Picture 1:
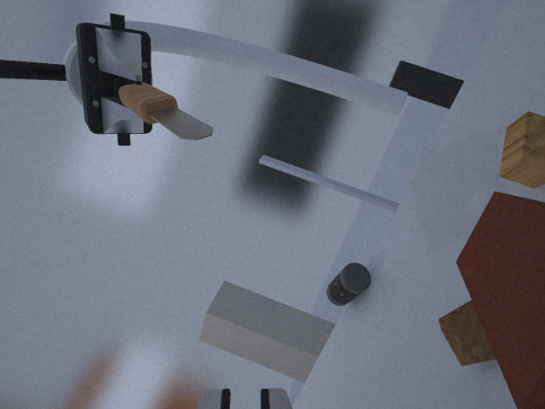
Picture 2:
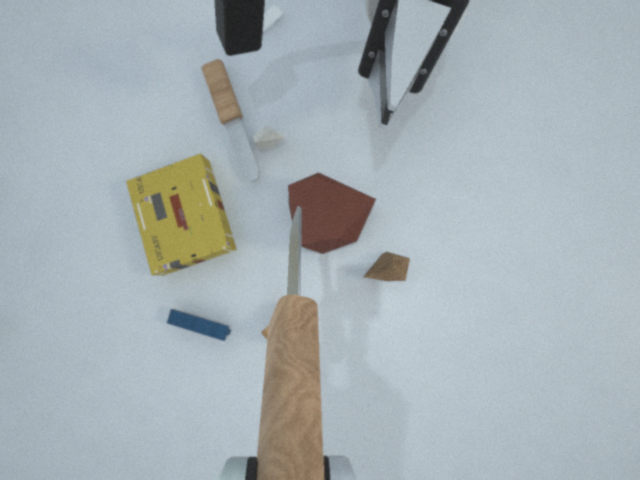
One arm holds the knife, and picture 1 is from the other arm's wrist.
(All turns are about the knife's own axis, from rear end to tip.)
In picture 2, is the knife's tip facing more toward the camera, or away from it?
Away
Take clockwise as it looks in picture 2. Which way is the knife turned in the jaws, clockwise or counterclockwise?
Clockwise
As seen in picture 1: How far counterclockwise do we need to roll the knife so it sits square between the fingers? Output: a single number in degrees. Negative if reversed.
-15
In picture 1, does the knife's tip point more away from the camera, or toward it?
Toward
